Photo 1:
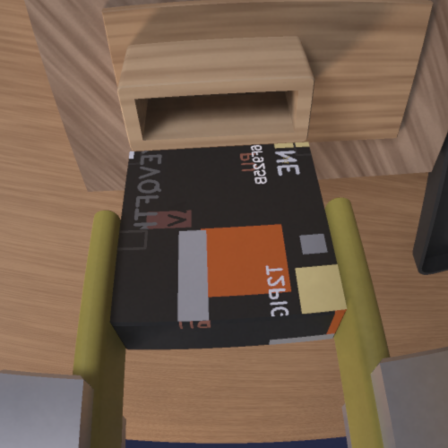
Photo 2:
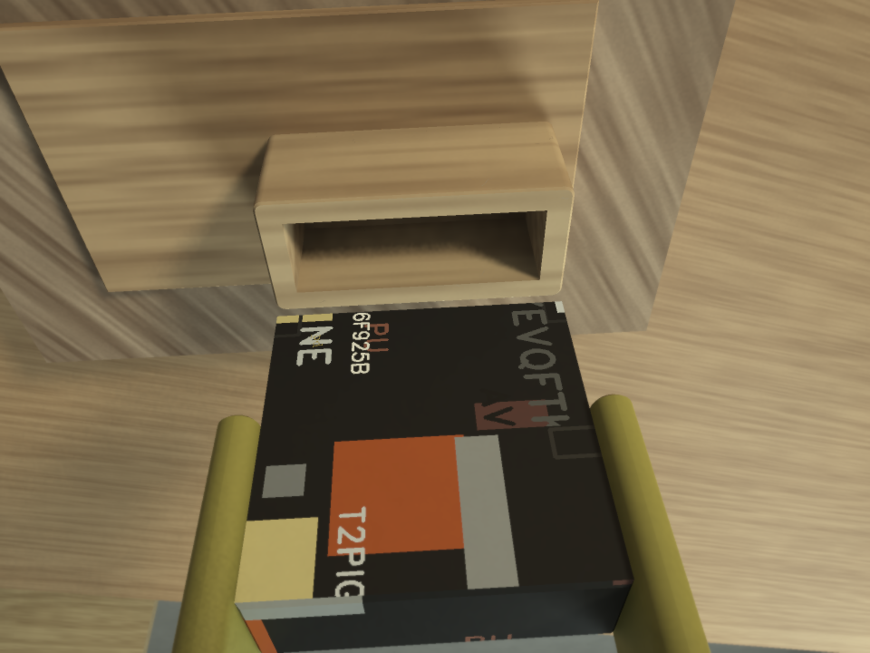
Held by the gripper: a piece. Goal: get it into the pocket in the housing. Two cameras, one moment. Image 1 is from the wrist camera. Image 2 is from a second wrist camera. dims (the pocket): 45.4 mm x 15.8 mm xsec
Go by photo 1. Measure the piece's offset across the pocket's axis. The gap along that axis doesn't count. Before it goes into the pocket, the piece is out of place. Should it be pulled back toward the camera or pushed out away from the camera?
Pushed out
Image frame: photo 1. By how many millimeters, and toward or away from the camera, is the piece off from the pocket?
0.9 mm toward the camera.
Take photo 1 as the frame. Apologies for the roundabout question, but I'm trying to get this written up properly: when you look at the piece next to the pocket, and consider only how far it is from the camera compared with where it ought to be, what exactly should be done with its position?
Move it farther from the camera
